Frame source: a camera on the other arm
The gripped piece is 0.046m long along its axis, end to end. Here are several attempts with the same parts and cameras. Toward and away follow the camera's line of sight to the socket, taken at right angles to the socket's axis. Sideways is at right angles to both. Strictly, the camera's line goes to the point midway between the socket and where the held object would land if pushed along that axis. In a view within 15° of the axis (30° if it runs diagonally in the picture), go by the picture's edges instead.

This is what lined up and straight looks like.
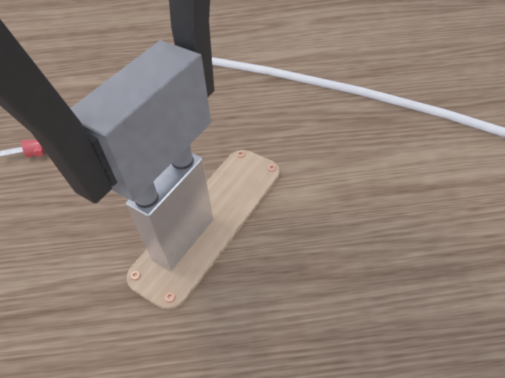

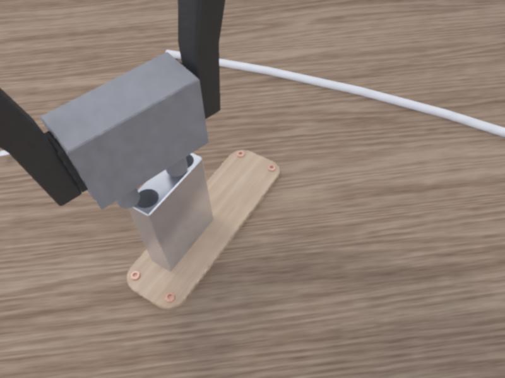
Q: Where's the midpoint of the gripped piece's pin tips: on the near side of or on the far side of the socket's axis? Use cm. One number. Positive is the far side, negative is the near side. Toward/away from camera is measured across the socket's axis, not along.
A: -0.14

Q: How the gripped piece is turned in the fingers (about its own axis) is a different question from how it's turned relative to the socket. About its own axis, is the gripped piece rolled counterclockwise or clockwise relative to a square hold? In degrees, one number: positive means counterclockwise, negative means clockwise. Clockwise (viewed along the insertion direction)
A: 0

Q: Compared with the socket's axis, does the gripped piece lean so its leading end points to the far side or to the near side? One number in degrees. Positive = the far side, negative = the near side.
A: 5
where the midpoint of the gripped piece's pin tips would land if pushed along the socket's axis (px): x=154, y=185

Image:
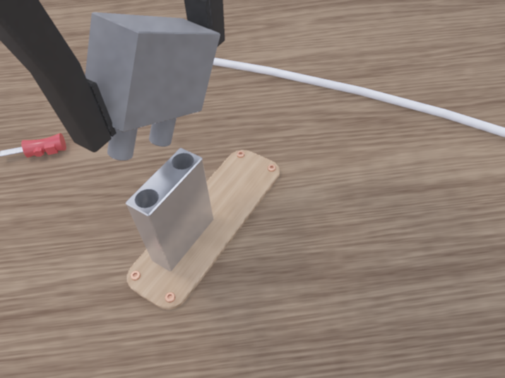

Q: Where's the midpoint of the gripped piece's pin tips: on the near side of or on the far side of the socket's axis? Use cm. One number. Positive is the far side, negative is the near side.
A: 0.62

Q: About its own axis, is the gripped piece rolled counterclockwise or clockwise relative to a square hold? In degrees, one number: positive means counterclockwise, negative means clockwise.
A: 0

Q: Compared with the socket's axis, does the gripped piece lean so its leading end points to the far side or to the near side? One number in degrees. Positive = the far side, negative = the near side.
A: -15
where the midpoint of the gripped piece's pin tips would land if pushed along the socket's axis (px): x=149, y=171

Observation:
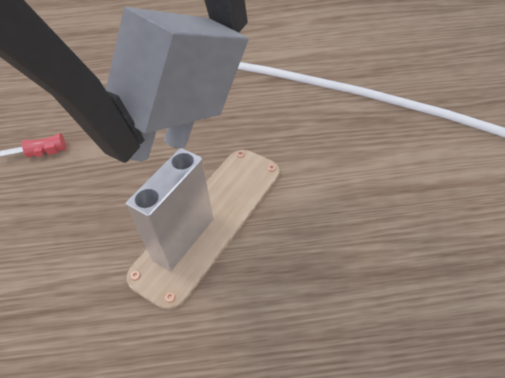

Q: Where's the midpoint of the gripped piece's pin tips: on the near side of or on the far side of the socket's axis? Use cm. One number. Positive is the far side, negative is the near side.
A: 0.00

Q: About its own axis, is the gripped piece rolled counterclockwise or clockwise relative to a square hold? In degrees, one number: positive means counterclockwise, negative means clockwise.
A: -5

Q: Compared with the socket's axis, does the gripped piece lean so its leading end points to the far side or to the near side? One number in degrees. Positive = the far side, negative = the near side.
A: -13
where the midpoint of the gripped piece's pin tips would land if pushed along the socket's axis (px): x=165, y=179
